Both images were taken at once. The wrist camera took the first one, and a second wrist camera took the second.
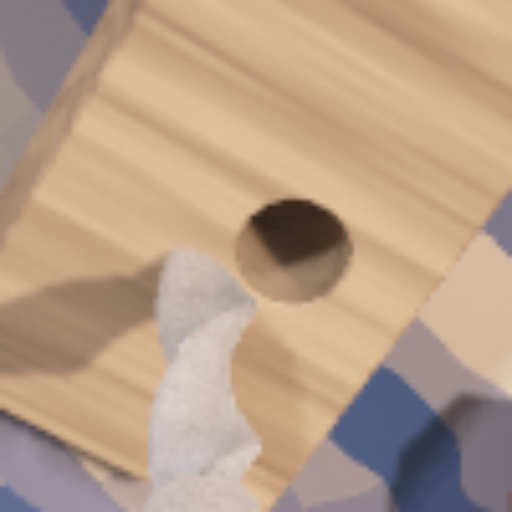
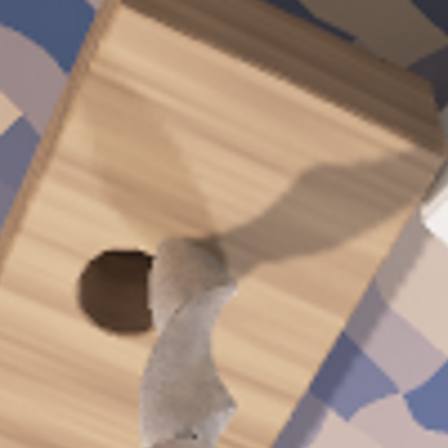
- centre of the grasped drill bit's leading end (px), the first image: x=208, y=281
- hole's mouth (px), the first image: x=292, y=254
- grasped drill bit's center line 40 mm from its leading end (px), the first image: x=204, y=466
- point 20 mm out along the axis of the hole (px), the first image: x=297, y=338
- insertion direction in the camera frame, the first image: [-0.01, -0.60, 0.80]
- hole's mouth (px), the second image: x=126, y=293
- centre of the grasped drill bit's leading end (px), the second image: x=194, y=265
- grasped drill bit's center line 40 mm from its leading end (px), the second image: x=186, y=430
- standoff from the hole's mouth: 0.2 mm
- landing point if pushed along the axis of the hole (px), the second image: x=195, y=265
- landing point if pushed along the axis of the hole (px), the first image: x=208, y=280

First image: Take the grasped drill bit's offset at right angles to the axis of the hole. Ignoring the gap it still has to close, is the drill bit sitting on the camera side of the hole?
No

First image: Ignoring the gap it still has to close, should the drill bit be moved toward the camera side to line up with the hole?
Yes

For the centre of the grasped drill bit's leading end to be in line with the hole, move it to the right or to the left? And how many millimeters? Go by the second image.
left, 9.0 mm
